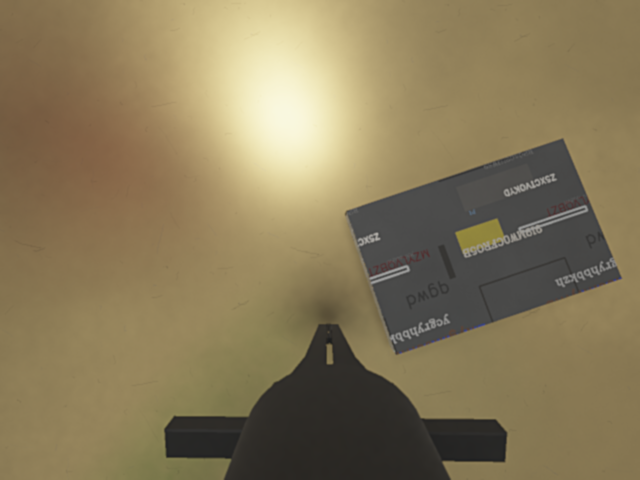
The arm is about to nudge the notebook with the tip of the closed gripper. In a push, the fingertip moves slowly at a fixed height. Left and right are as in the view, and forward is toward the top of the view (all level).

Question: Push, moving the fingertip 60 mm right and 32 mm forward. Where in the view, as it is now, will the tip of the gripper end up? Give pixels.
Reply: (417, 278)

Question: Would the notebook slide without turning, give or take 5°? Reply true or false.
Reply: true

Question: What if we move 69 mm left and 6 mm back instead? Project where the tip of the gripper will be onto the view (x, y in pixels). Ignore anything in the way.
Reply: (224, 335)

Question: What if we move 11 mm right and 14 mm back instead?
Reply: (345, 347)

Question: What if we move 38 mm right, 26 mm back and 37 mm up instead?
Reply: (405, 402)
